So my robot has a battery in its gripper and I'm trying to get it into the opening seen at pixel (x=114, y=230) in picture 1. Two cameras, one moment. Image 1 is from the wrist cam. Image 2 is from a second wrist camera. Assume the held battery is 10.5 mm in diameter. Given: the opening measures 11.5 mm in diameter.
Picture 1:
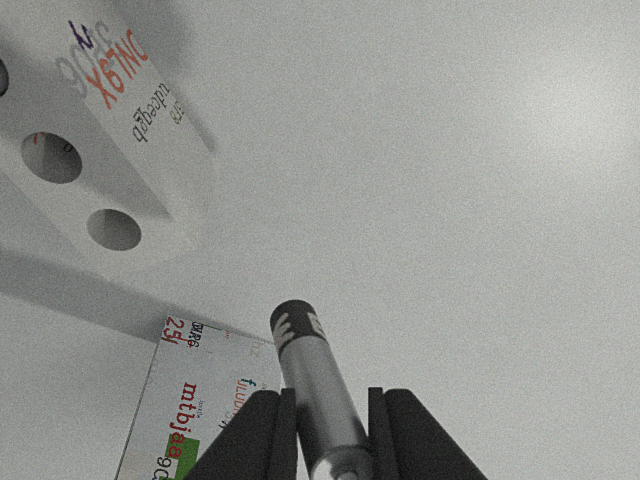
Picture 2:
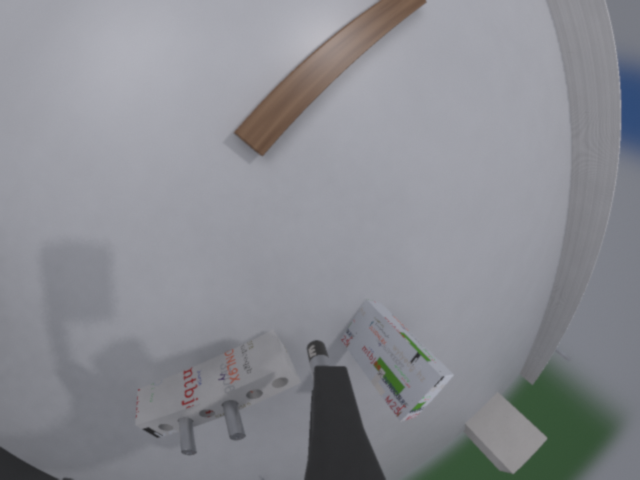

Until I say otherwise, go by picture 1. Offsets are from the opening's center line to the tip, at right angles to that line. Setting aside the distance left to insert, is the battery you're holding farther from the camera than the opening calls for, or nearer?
Farther
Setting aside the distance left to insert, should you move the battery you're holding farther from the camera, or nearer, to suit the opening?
Nearer
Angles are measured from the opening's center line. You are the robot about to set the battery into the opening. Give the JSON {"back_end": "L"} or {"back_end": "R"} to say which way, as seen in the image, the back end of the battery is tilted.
{"back_end": "R"}
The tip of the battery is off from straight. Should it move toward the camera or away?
toward
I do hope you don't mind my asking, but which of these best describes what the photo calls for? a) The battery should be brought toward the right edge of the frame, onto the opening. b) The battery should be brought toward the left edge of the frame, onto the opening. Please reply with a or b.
b
